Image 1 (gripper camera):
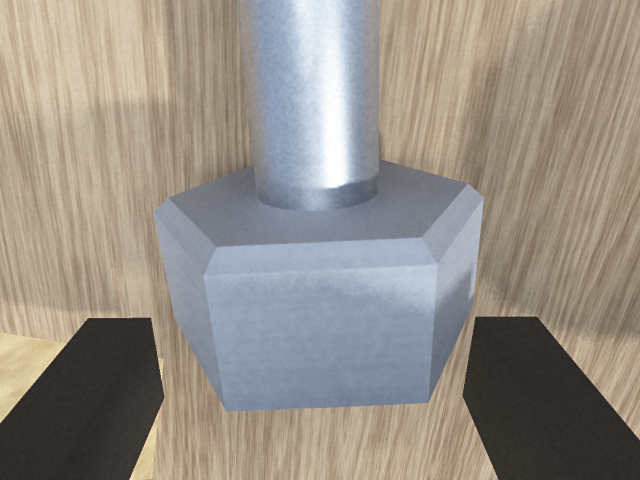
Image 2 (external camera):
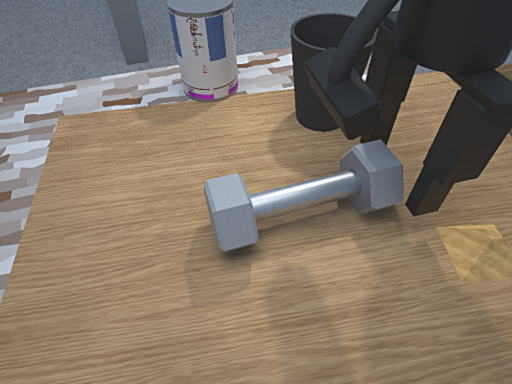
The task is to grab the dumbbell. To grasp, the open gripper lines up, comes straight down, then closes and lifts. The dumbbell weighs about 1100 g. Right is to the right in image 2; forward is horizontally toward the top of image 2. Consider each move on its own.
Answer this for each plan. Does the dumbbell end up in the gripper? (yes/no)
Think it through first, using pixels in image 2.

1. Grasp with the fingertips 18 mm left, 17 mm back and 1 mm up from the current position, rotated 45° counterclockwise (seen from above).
Open fingertips: (341, 171) and (422, 201)
Their height above the table: 32 mm
Way in: a finger hits the dumbbell at (349, 151).
Answer: no

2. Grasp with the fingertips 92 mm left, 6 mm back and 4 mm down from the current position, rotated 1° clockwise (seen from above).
Open fingertips: (282, 155) and (306, 211)
Their height above the table: 27 mm
Way in: clear.
The fingers overlap it by 14 mm from their tips.
Width at the pads: 23 mm
Once gripped, the pads press on it head-on.
Weight: about 1100 g
Center of mass: (302, 195), 2 mm horizontally from the middle of where it's gripped
The pads can hold that.
Answer: yes
